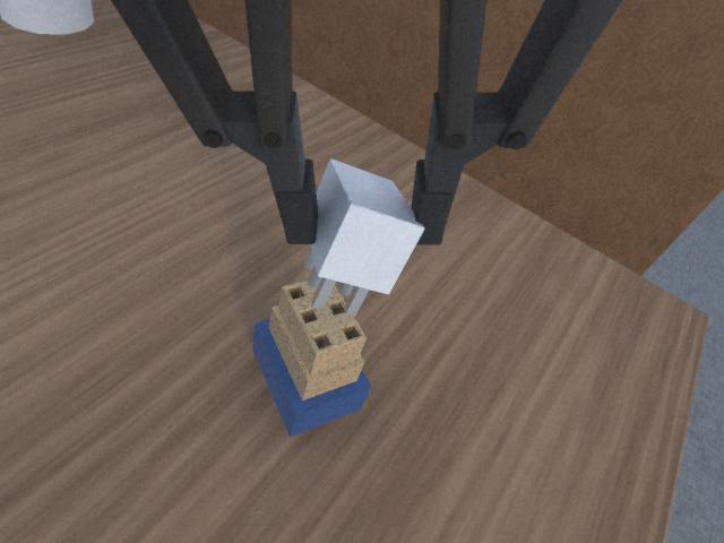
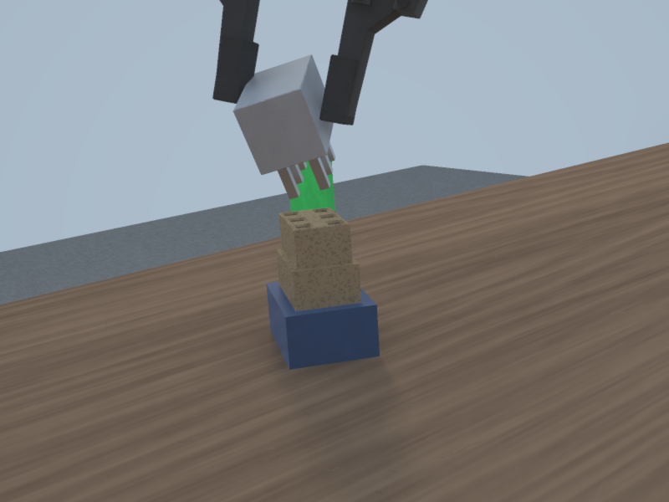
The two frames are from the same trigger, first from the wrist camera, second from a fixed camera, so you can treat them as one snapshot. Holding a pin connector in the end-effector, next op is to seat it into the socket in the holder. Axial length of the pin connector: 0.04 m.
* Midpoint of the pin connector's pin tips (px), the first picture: (328, 288)
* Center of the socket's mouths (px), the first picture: (323, 311)
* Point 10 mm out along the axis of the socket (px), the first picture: (328, 294)
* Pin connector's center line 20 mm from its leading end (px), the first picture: (350, 242)
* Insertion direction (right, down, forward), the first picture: [-0.22, 0.67, 0.71]
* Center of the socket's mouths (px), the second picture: (312, 217)
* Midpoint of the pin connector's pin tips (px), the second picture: (313, 177)
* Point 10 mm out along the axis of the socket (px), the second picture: (311, 191)
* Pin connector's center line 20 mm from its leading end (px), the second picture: (294, 130)
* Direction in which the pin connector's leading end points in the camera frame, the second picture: [0.34, 0.82, 0.45]
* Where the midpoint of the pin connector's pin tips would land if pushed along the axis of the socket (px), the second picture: (316, 216)
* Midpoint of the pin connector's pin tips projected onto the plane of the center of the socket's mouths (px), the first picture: (321, 314)
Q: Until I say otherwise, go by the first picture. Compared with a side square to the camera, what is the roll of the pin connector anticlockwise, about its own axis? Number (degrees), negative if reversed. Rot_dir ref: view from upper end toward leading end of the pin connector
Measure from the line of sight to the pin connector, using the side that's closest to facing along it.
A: +22.5
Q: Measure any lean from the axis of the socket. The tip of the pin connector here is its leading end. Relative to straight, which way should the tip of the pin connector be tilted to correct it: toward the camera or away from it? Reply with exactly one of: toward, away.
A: away
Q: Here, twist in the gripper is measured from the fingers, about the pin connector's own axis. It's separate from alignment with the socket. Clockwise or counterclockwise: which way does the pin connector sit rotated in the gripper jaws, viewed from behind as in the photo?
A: Counterclockwise
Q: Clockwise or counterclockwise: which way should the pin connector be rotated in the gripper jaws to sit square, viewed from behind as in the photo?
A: Clockwise
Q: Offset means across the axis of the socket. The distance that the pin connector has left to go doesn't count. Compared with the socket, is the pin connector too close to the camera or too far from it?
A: Too close
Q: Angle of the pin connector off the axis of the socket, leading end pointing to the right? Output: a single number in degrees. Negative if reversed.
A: -9.3
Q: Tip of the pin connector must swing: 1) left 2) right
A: 2
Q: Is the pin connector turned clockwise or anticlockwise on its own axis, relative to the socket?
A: Clockwise
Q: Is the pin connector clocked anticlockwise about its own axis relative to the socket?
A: No
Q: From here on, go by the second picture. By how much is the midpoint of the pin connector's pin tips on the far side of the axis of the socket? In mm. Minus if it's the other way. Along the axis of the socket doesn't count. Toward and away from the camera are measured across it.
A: +1
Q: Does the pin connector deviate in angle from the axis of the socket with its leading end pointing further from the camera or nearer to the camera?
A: Further
